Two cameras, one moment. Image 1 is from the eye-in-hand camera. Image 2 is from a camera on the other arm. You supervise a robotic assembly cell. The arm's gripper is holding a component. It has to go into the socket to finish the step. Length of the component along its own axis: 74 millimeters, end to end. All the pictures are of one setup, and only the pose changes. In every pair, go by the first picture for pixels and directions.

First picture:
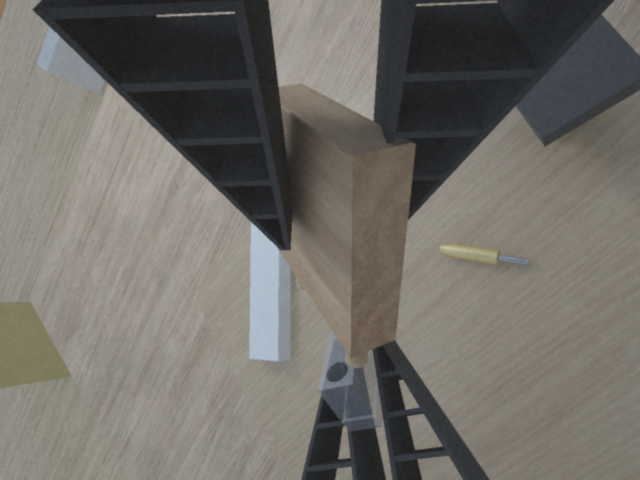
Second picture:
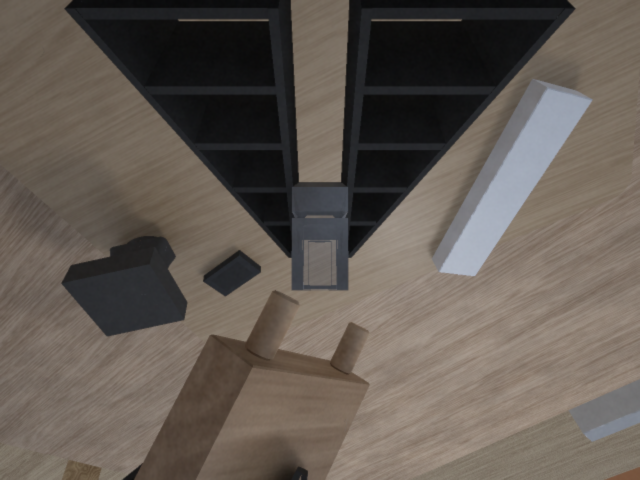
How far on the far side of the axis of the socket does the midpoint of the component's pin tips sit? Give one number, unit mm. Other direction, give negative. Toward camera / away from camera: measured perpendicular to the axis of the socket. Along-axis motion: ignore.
-0.4
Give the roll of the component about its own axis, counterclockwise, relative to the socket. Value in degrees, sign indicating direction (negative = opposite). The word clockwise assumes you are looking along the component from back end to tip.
34
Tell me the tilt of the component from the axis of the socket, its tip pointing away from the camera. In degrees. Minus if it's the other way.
15
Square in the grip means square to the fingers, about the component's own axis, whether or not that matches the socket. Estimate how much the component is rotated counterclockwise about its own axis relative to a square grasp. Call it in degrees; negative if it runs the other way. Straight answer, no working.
26
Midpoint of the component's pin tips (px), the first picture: (328, 318)

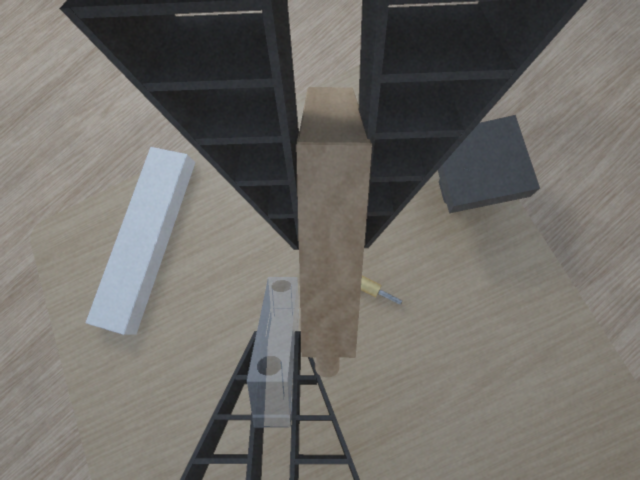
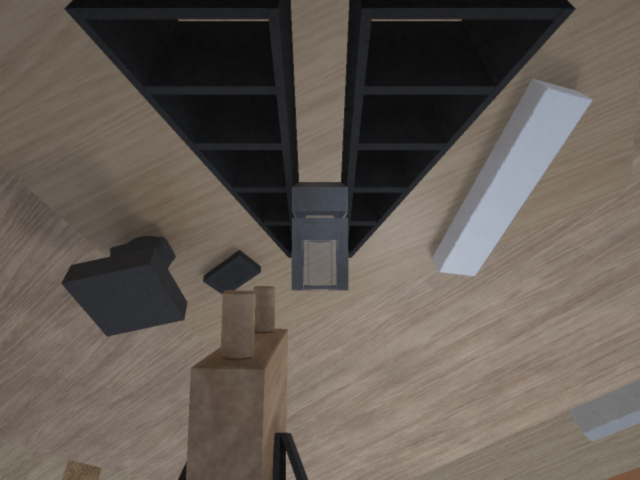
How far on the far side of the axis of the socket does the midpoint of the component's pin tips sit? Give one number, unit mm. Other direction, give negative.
-3.0
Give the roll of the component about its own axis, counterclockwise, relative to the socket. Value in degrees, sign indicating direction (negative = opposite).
0
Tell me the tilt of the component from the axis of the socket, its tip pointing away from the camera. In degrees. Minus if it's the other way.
0
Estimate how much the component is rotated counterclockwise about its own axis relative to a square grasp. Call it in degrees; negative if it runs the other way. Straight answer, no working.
0
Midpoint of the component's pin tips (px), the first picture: (326, 323)

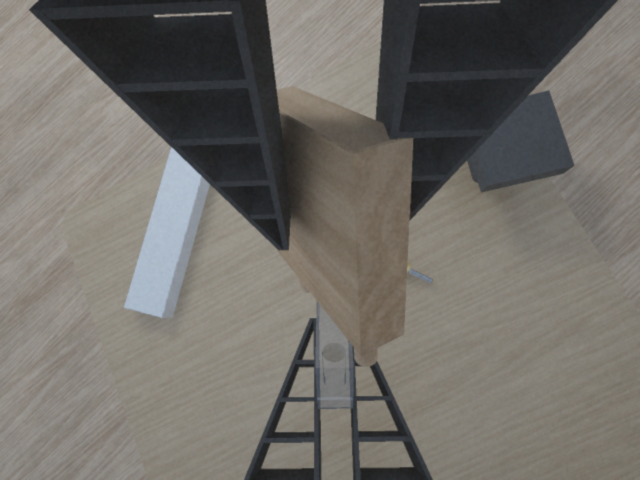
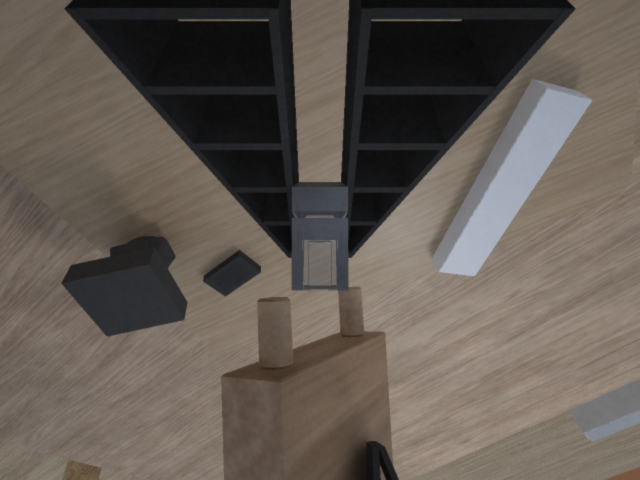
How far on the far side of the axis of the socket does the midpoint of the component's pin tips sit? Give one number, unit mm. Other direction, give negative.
-6.4
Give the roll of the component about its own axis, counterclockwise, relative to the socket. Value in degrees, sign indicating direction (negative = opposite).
28
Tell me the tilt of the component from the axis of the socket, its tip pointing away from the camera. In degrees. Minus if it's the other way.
-1
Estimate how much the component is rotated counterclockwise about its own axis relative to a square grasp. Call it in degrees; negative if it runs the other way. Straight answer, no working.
28
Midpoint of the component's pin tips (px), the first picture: (334, 319)
